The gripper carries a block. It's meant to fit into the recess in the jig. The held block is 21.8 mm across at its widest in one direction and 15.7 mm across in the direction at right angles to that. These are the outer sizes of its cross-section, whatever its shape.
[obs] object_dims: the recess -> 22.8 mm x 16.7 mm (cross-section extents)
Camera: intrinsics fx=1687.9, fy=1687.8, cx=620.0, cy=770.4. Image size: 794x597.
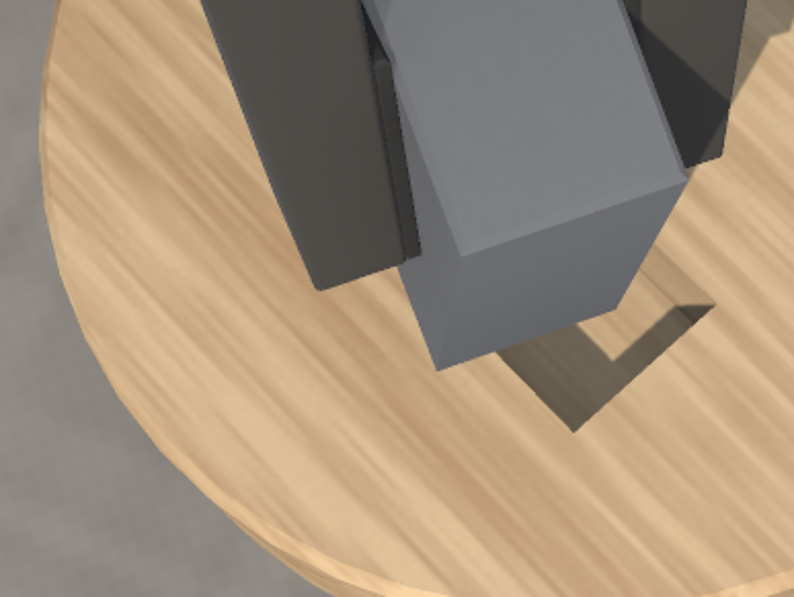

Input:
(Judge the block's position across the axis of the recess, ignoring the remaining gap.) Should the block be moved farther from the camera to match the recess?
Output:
No
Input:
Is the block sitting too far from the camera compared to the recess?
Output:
Yes
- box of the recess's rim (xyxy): [403, 133, 716, 433]
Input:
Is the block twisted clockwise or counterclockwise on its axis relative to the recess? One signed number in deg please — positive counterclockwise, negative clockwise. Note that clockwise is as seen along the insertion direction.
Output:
-21
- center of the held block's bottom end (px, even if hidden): [478, 215]
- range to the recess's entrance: 15.3 cm
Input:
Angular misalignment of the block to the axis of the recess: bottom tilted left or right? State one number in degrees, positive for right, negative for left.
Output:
-11
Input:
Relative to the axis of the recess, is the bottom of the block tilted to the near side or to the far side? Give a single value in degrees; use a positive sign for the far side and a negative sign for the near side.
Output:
14
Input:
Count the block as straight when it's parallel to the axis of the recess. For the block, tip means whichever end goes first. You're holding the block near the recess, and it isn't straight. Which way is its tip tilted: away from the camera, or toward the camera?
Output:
away
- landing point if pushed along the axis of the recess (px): [500, 274]
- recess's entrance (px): [558, 280]
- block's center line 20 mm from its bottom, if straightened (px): [425, 75]
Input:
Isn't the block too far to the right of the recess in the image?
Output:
No
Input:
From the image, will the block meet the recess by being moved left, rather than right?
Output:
No
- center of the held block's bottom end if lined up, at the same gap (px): [540, 222]
